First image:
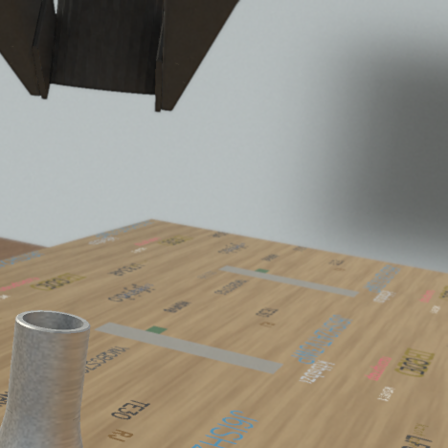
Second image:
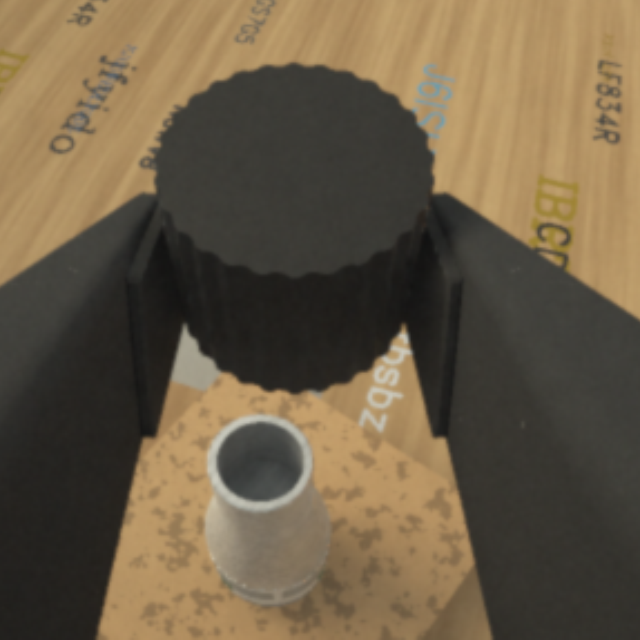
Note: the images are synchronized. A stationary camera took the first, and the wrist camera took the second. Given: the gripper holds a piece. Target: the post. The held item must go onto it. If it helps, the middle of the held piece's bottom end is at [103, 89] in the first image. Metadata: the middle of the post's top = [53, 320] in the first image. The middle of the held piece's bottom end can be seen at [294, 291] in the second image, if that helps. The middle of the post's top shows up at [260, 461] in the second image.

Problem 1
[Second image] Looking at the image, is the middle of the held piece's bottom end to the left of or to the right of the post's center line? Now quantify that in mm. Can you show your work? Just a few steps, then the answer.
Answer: Bottom at [294, 291], post at [260, 461]
Gap along the axis ≈ 52.3 mm
Pushed straight on, it lands at [294, 463]
Its miss has a component of 33.9 px to the right
Scale that way ≈ 6.38 px/mm
Offset = 33.9 / 6.38 = 5.3 mm
Final answer: 5.3 mm right
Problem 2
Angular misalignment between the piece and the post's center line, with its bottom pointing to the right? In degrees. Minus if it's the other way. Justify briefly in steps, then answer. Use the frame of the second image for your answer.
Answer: Bottom at [294, 291]
20 mm back along its center line: [294, 164]
If it were straight, that would be at [294, 164]
The difference has a component of 0.0 px to the left
At about 11.98 px/mm, that's 0.0 / 11.98 = 0.0 mm
Its upper end leans asin(0.0 / 20) = 0° that way
Final answer: 0
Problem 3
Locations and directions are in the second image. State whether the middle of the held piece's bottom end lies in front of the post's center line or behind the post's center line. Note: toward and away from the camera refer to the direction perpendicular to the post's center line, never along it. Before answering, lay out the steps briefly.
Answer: The second image: bottom at [294, 291], post at [260, 461]
The first image: bottom at [103, 89], post at [53, 320]
Let g be the gap along the axis, d the offset away from the second image's camera, and s the offset to the right in the second image
s ≈ 5.3 mm
In the second image it looks 17.0 mm out along the axis: 0.34 g + 0.94 d - 0.06 s = 17.0
In the first image it looks 50.1 mm out along the axis: 0.96 g + 0.27 d - 0.02 s = 50.1
Solving: g = 52.5 mm, d = -0.5 mm
Final answer: In front
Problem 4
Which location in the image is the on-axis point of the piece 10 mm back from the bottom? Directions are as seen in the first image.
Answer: [108, 41]
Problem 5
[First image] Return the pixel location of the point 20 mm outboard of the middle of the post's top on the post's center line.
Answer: [62, 233]
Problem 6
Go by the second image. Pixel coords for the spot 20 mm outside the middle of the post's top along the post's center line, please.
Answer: [255, 412]
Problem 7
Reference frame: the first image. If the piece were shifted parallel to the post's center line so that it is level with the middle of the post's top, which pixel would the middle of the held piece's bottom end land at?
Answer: [76, 324]
